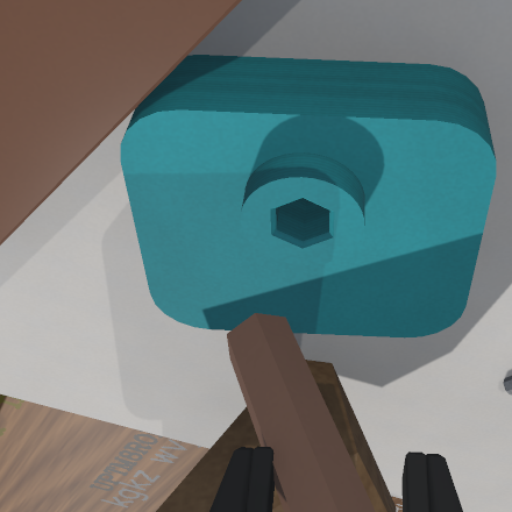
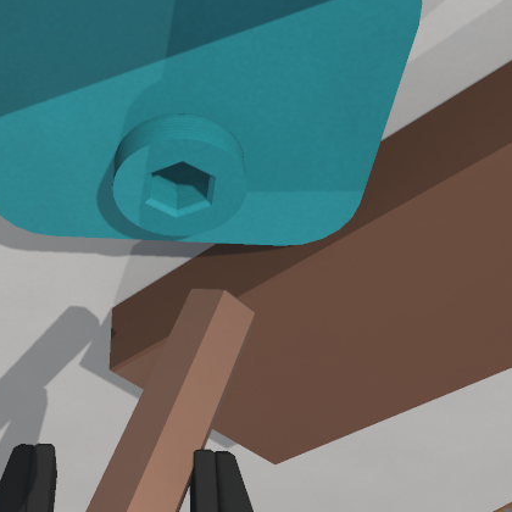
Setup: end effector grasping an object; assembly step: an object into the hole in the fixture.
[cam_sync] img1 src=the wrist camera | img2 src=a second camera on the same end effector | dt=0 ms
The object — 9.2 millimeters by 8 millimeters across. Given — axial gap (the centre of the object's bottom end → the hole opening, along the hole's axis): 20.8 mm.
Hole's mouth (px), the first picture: [302, 223]
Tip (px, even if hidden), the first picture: [256, 334]
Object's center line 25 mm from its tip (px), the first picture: [322, 498]
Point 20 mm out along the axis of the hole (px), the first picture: [292, 329]
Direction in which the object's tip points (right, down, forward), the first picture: [-0.37, -0.53, 0.76]
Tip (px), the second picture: [222, 307]
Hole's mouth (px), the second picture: [179, 190]
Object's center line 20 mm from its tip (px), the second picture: [157, 456]
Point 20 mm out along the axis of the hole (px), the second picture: [183, 302]
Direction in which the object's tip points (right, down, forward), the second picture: [0.42, -0.67, 0.60]
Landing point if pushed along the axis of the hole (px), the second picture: [212, 189]
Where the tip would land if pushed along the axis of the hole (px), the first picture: [272, 224]
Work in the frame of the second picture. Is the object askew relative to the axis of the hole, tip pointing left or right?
Right
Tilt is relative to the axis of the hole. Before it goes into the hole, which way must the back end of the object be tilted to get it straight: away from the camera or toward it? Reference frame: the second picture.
The back end must be tilted 4.0° toward the camera.
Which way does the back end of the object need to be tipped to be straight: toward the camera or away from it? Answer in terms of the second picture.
The back end needs to be tipped toward the camera.
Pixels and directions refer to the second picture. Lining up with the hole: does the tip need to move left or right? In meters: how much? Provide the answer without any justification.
Left, 0.0047 m
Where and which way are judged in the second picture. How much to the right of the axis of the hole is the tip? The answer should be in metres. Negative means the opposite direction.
0.0047
